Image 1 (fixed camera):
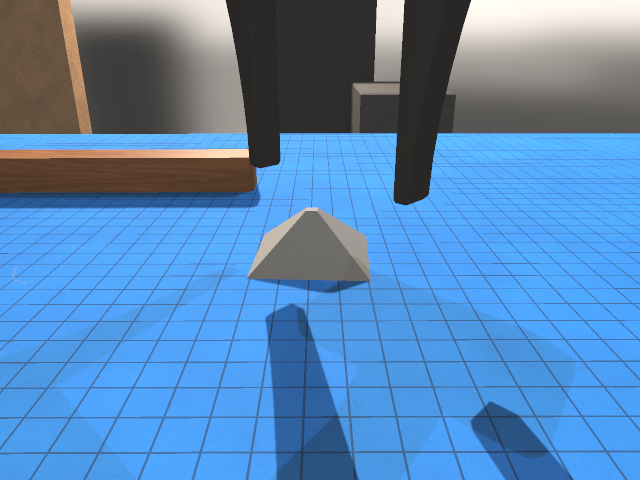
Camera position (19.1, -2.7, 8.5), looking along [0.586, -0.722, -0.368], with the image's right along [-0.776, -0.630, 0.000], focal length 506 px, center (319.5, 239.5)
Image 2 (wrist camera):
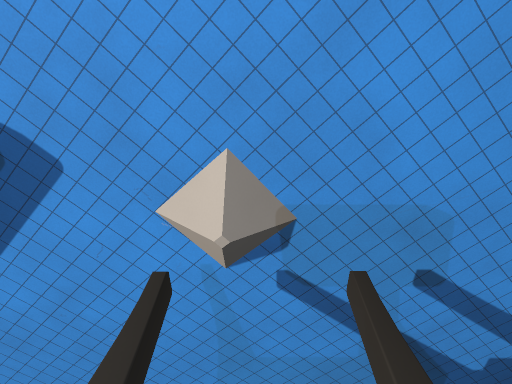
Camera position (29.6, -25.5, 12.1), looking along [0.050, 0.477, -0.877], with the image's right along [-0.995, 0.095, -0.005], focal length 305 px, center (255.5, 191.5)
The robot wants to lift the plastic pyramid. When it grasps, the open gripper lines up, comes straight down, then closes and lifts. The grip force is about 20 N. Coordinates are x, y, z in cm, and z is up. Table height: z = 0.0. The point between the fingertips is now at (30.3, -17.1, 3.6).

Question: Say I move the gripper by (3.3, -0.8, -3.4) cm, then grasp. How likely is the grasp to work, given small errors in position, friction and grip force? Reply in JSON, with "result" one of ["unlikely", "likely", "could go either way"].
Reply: {"result": "unlikely"}
